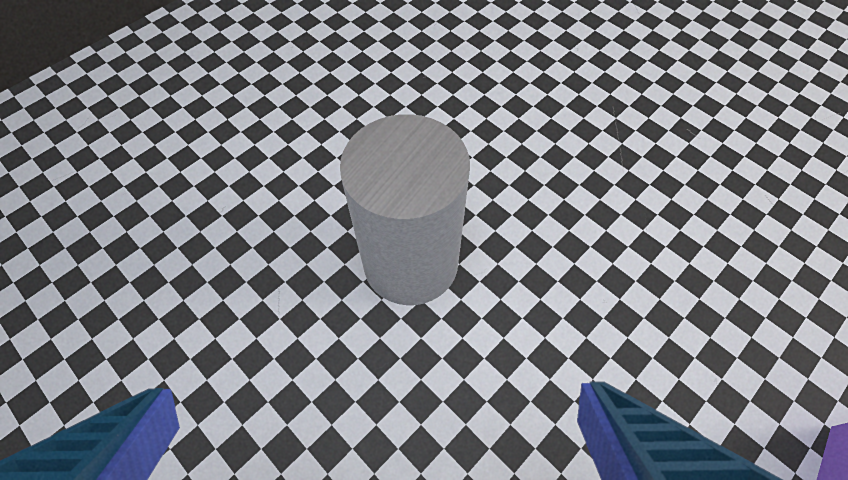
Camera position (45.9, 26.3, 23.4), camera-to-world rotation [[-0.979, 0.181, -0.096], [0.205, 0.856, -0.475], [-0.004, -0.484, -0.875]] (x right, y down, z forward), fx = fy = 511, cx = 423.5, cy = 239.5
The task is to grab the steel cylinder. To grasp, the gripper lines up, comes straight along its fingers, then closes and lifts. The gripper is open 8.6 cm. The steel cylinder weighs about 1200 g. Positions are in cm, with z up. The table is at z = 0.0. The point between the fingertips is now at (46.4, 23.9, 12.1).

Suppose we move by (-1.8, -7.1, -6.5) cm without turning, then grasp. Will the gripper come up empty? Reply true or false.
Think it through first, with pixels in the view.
Open fingertips: (297, 249) and (516, 246)
Their height above the table: 5.6 cm
Way in: clear.
The fingers overlap it by 0.7 cm from their tips.
They meet a corner or a slope.
That's too steep for friction to hold.
Answer: true

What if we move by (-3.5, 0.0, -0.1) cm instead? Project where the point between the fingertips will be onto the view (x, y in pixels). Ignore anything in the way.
(534, 372)

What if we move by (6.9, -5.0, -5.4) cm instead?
(167, 332)
